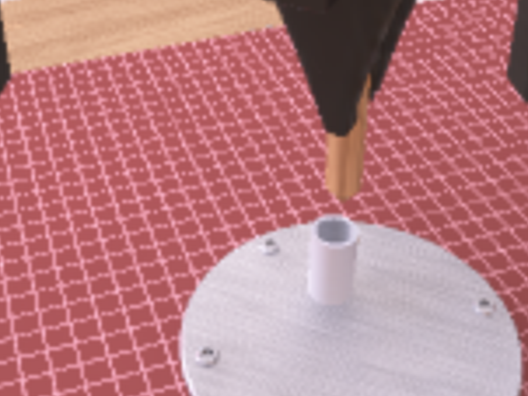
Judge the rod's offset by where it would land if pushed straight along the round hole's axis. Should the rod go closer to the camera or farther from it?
Closer
